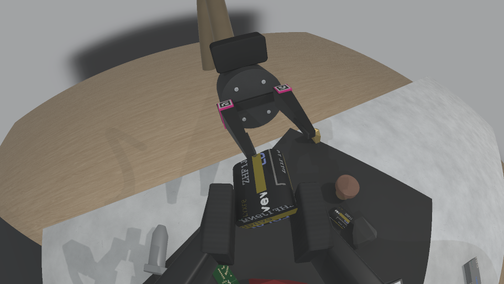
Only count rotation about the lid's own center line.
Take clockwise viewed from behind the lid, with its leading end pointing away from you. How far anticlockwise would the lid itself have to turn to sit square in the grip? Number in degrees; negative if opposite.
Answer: -31
